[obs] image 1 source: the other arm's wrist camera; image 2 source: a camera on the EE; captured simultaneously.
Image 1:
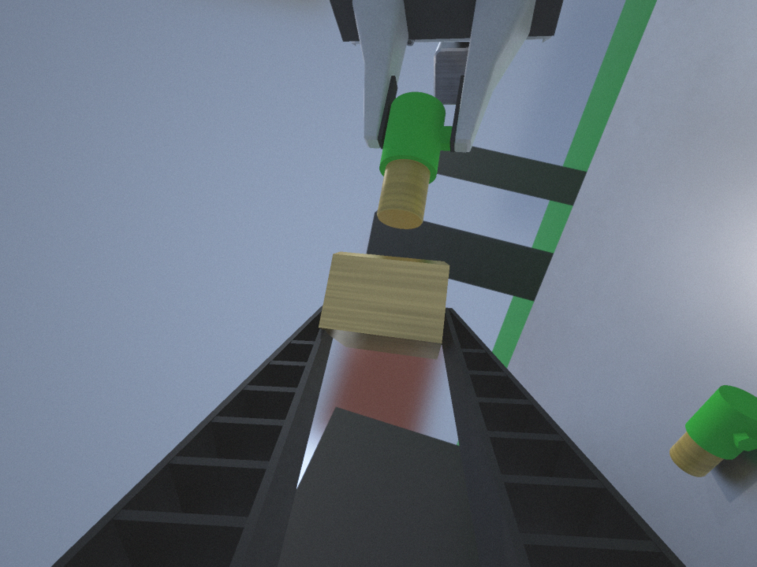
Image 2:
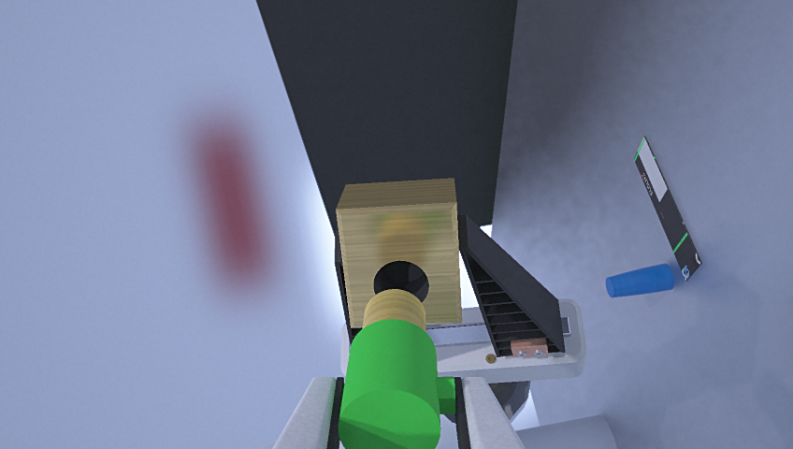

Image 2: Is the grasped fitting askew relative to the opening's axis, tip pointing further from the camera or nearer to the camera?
nearer

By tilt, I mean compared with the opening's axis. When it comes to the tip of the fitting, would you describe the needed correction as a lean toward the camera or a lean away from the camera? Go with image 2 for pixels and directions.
Away

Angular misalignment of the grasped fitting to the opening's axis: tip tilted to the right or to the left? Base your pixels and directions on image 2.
left

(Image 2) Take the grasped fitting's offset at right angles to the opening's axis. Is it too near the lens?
Yes

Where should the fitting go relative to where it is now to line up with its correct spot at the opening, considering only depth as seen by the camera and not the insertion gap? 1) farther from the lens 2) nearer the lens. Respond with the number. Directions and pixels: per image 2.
1

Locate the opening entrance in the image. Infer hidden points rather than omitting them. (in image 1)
(393, 270)

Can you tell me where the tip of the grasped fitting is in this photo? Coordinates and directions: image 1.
(399, 219)

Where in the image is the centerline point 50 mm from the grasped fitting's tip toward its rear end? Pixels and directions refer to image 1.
(417, 112)

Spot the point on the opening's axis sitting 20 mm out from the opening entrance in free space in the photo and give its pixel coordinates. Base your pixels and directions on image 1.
(400, 222)

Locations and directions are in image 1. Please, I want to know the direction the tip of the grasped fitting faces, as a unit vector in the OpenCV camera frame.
[-0.17, 0.95, -0.25]

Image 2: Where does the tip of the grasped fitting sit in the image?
(394, 314)

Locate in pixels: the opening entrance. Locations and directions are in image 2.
(401, 285)

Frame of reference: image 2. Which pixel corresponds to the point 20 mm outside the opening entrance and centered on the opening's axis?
(398, 316)

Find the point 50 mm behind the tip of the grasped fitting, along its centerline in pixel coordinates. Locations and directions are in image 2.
(389, 430)

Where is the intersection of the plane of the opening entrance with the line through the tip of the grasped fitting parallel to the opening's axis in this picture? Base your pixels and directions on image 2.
(398, 281)

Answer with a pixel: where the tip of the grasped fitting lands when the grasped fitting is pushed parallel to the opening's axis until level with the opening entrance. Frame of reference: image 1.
(391, 272)

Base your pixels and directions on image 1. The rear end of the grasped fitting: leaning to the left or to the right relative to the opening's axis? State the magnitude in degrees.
right, 1°

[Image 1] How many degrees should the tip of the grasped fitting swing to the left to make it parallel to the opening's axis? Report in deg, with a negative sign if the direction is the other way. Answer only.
-1
